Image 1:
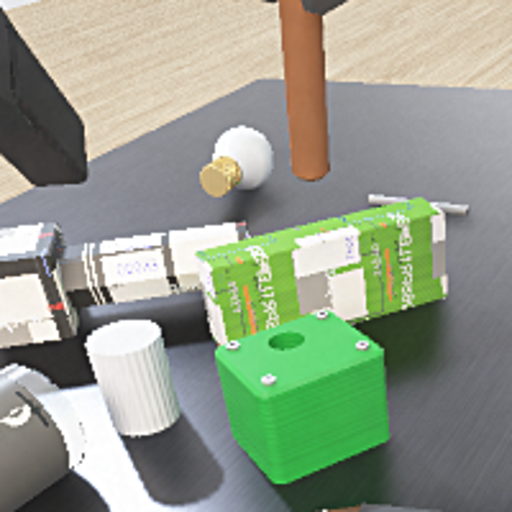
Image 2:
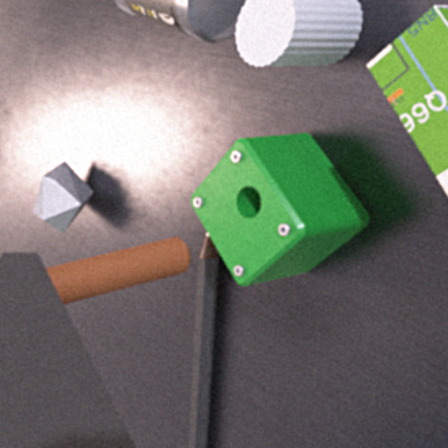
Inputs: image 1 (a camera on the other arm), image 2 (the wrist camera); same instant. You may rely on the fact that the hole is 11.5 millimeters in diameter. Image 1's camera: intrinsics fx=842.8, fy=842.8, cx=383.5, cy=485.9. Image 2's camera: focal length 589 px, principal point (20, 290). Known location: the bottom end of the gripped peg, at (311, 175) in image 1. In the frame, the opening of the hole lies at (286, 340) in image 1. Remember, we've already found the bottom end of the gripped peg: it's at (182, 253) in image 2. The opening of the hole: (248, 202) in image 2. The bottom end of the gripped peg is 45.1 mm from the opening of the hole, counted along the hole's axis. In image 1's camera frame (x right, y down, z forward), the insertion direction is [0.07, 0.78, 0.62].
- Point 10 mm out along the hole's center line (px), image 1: (281, 311)
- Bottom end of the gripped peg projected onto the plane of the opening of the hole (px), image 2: (290, 234)
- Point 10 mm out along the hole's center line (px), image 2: (227, 205)
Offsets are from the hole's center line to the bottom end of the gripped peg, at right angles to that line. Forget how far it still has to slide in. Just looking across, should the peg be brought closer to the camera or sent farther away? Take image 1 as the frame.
closer
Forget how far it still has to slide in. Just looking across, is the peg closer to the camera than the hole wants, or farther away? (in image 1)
farther away
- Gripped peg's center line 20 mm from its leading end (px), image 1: (306, 105)
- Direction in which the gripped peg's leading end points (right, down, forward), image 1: [0.00, 0.70, 0.72]
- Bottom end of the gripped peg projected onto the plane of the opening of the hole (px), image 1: (328, 314)
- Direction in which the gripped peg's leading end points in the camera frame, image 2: [0.93, -0.23, 0.29]
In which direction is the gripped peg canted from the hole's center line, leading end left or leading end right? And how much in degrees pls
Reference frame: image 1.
3 degrees left
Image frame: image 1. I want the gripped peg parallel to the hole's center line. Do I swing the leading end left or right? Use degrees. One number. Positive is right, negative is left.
3
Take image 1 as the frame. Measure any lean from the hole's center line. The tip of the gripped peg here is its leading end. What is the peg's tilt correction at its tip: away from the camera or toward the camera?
The tip needs 8° toward the camera.
